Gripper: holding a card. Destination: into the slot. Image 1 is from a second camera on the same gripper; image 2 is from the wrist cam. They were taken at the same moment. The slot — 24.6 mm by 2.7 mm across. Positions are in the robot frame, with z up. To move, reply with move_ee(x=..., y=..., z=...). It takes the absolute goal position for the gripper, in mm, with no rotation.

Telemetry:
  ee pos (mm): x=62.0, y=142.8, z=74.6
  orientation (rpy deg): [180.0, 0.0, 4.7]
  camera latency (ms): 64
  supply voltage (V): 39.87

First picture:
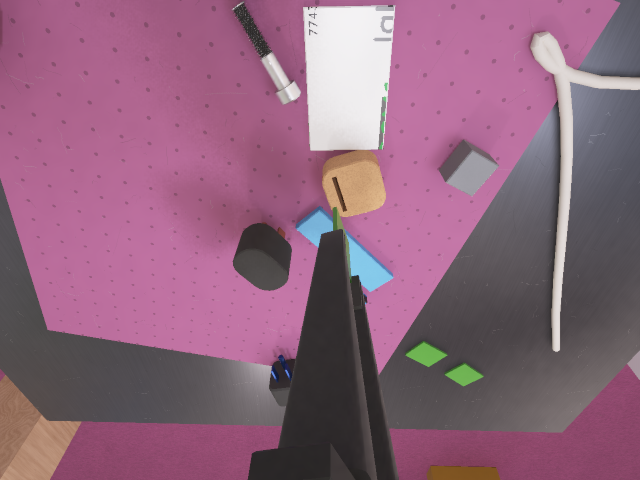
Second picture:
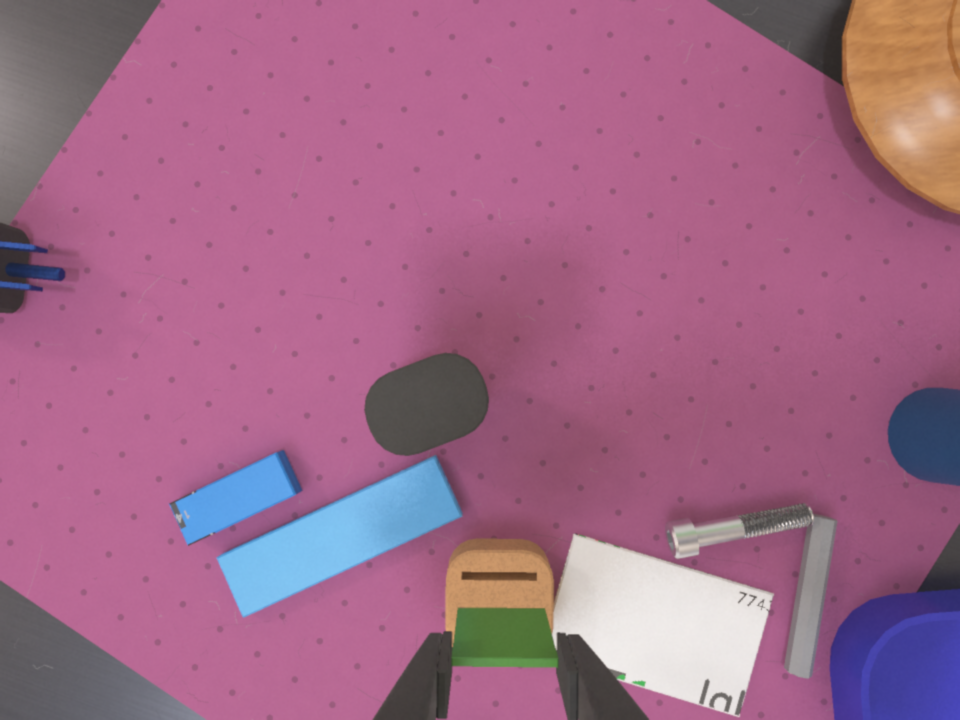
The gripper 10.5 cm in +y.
move_ee(x=62.0, y=247.8, z=74.6)

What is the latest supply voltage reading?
39.87 V
